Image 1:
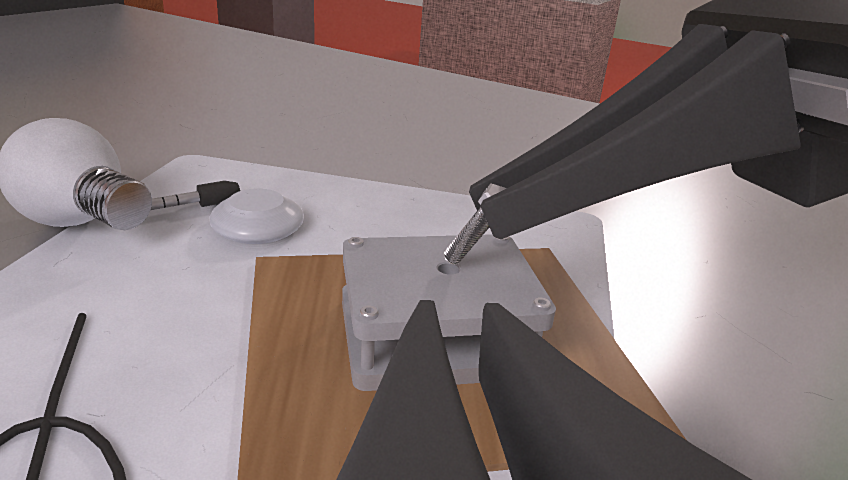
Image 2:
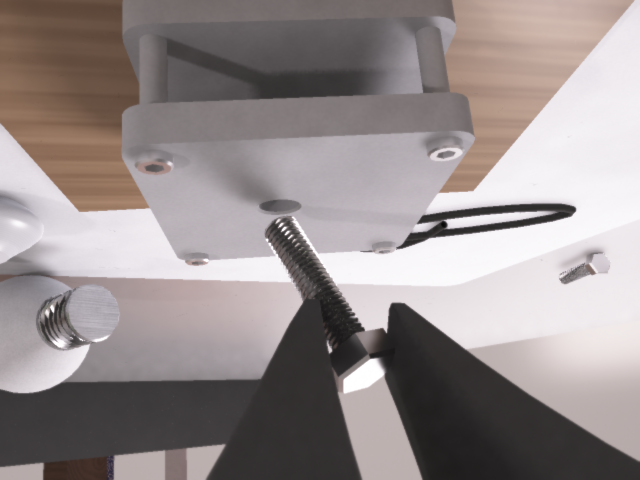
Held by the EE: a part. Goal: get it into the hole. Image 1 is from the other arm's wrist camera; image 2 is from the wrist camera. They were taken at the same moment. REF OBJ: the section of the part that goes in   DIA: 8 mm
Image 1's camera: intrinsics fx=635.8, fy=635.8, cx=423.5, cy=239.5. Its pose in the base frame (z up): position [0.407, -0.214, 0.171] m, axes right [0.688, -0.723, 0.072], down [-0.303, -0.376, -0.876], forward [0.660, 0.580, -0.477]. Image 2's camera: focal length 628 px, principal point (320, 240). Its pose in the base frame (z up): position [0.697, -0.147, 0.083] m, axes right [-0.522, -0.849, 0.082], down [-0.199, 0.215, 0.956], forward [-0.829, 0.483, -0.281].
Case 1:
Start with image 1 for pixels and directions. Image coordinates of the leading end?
(451, 257)

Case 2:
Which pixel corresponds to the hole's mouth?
(448, 268)

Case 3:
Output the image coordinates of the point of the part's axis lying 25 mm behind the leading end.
(482, 220)

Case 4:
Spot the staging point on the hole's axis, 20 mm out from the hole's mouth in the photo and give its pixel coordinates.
(453, 225)

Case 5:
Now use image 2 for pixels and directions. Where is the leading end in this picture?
(279, 227)

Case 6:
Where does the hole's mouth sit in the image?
(279, 207)

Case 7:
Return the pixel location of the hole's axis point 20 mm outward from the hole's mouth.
(285, 294)

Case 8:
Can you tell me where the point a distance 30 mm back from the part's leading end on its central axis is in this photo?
(344, 334)

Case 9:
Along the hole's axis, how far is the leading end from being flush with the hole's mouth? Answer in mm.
4.9 mm

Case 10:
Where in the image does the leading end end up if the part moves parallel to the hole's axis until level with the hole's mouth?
(278, 206)

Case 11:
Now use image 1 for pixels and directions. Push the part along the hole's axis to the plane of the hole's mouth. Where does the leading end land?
(450, 267)

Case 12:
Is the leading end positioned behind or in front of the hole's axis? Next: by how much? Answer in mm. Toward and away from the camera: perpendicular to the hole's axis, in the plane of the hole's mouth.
behind, 0.4 mm

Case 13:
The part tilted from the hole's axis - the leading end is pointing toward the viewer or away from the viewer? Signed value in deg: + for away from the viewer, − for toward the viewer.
17

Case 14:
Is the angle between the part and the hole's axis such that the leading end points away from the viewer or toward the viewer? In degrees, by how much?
away, 17°

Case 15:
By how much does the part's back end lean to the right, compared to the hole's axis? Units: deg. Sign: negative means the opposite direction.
25

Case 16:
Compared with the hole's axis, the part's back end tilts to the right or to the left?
right
